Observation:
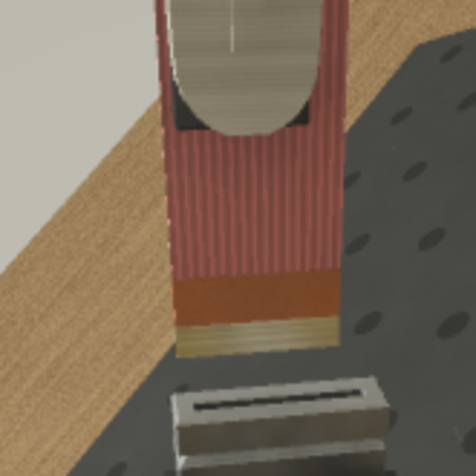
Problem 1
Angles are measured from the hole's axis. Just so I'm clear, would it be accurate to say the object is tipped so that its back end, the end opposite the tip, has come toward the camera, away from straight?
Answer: No
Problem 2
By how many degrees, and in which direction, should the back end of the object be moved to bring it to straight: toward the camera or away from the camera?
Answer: 6°, toward the camera
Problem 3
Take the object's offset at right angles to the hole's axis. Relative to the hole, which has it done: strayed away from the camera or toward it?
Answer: away
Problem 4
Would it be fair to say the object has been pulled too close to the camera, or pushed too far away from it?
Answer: pushed
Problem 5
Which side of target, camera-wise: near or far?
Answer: Far.
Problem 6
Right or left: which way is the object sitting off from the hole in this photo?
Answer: left
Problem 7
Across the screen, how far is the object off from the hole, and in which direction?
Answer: 3 mm to the left
